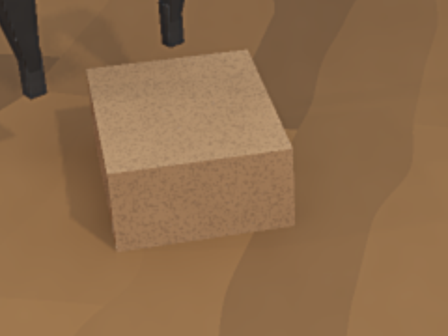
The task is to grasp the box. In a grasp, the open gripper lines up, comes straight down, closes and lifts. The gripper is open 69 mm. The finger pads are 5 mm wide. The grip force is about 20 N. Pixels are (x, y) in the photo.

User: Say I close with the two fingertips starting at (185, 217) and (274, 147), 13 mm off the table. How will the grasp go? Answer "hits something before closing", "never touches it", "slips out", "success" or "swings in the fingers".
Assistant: hits something before closing
